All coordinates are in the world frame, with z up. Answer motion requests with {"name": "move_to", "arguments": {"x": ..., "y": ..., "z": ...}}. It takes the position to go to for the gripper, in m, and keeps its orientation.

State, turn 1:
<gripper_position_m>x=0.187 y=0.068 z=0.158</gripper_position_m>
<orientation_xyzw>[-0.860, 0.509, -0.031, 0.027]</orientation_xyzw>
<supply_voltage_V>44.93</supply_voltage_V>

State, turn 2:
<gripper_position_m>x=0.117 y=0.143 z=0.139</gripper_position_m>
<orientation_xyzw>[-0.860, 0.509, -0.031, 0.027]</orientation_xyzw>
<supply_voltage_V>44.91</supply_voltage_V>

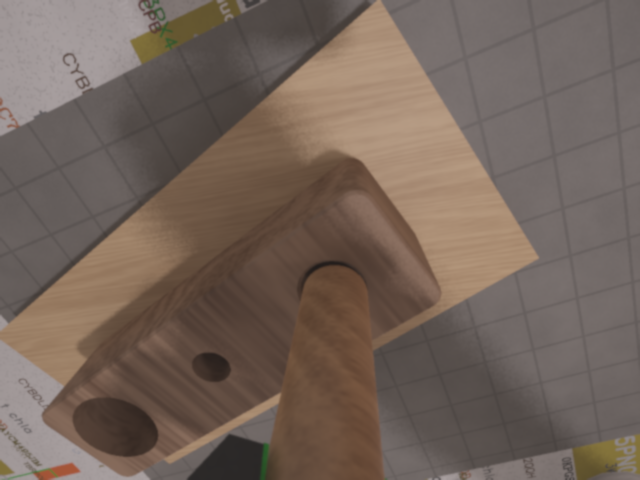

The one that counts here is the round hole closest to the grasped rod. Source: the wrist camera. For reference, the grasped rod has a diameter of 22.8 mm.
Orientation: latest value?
[-0.860, 0.509, -0.031, 0.027]
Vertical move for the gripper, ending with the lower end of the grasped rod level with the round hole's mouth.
{"name": "move_to", "arguments": {"x": 0.117, "y": 0.143, "z": 0.135}}
